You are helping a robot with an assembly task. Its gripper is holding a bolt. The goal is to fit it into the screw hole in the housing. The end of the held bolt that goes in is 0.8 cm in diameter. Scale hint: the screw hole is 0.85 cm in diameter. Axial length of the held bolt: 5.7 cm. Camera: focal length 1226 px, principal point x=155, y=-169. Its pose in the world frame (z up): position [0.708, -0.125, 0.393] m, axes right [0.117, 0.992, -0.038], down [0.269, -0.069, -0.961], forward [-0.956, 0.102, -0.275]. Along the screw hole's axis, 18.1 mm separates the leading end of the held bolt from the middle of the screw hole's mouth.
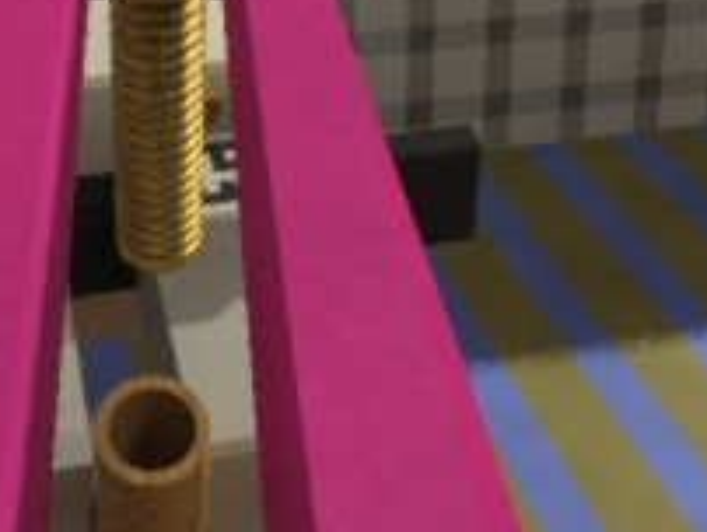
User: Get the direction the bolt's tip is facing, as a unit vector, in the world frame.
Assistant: [-0.27, 0.00, -0.96]

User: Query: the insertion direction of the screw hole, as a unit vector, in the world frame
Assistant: [-0.27, 0.00, -0.96]

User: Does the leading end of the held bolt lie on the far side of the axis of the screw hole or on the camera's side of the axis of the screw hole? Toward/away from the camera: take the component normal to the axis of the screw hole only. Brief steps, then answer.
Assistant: Tip at x=158, y=240, screw hole at x=152, y=428
Gap along the axis ≈ 18.1 mm
Pushed straight in, it lands at x=159, y=363
Its miss has a component of 65.3 px away from the camera
Scale that way ≈ 9.36 px/mm
Offset = 65.3 / 9.36 = 7.0 mm
Answer: far side
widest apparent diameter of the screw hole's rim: 89 px
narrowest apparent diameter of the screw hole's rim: 83 px
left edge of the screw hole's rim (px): x=107, y=429
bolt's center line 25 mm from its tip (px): x=157, y=33
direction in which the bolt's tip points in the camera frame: [0.01, 0.85, 0.52]
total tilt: 0°
